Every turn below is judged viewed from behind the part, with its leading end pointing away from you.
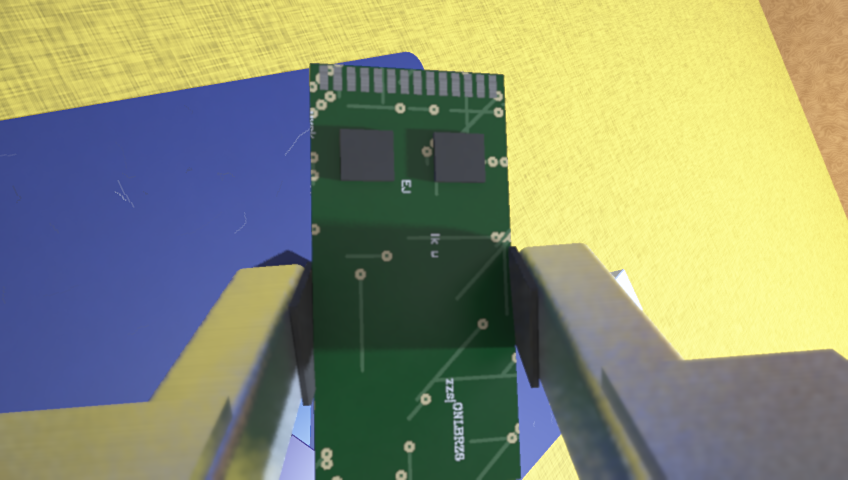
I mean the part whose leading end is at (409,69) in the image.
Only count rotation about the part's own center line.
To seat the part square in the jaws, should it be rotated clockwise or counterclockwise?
counterclockwise
